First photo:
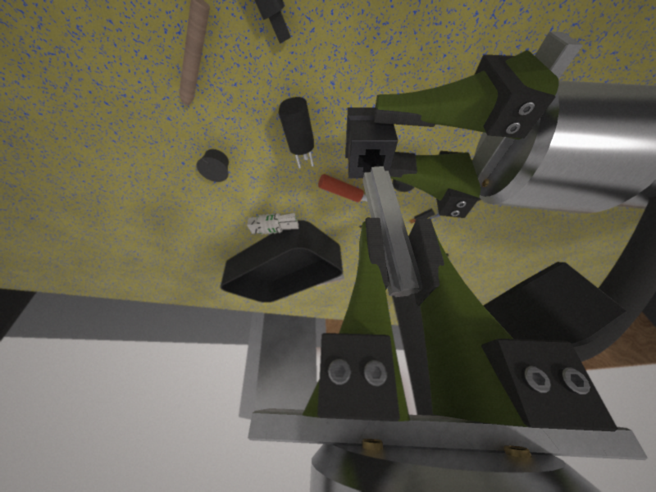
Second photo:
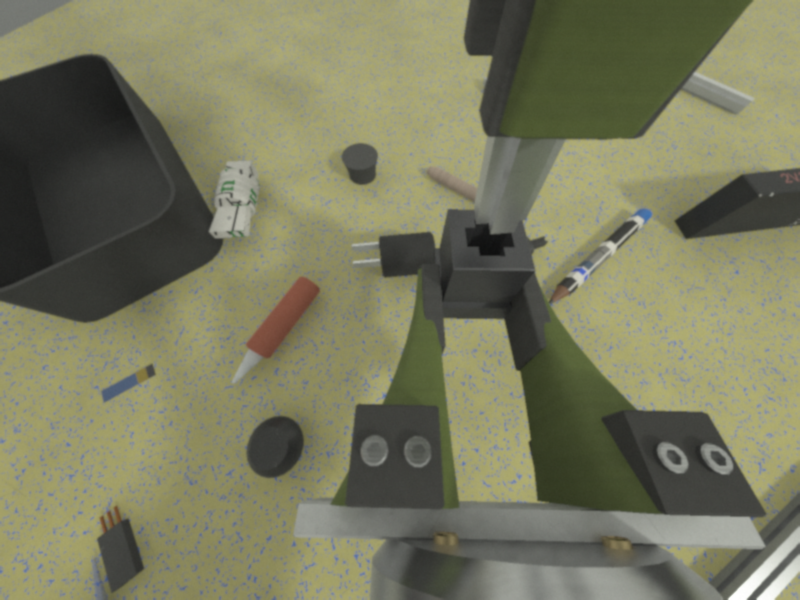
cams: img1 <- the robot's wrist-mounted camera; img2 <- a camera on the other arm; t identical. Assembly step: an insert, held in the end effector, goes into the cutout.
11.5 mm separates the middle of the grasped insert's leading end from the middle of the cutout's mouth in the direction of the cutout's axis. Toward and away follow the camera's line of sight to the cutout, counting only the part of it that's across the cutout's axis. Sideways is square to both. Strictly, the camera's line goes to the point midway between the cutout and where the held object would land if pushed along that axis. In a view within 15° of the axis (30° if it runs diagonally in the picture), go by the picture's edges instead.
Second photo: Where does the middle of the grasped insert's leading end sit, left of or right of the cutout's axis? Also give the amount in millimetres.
0.2 mm left

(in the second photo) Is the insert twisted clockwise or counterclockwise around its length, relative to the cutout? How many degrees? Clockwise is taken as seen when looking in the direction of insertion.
0°

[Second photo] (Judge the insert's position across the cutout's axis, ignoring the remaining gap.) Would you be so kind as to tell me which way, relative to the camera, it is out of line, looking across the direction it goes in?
Toward the camera

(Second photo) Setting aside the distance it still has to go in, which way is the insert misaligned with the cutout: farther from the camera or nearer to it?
Nearer

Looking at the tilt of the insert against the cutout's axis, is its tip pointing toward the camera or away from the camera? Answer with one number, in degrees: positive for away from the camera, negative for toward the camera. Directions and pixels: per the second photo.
11

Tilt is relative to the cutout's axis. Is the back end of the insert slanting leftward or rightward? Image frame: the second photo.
It slants leftward.

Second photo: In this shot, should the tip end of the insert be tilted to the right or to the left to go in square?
It should be tilted to the left.
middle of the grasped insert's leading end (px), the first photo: [375, 175]
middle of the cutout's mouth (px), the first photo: [371, 161]
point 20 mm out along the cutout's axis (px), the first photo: [374, 185]
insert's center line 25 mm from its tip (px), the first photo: [385, 214]
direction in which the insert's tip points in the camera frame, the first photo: [-0.10, -0.89, 0.44]
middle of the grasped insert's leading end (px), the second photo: [499, 212]
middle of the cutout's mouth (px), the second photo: [489, 237]
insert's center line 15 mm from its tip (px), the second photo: [513, 169]
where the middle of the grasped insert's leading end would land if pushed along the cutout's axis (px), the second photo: [486, 240]
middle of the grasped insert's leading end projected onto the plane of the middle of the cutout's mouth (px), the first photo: [373, 162]
